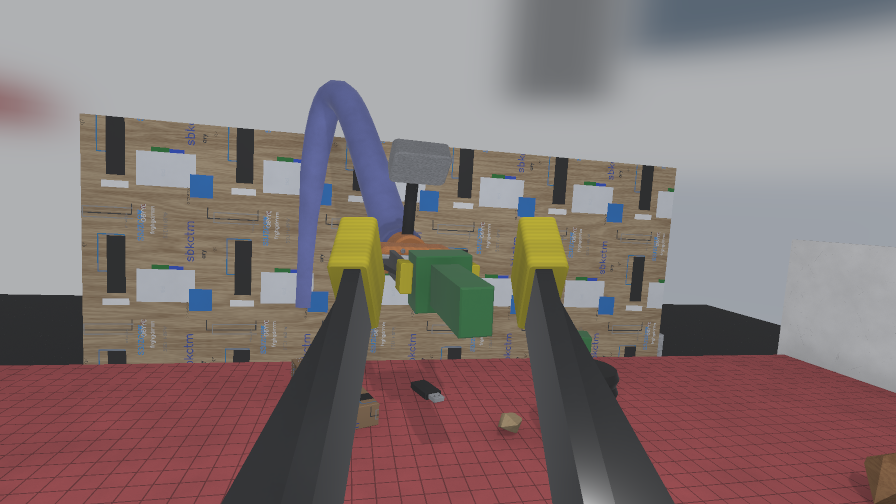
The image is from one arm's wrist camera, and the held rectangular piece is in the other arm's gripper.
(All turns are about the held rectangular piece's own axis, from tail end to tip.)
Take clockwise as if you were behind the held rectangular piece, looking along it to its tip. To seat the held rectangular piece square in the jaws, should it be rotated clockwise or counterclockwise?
counterclockwise
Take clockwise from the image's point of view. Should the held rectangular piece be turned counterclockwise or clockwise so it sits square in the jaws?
clockwise
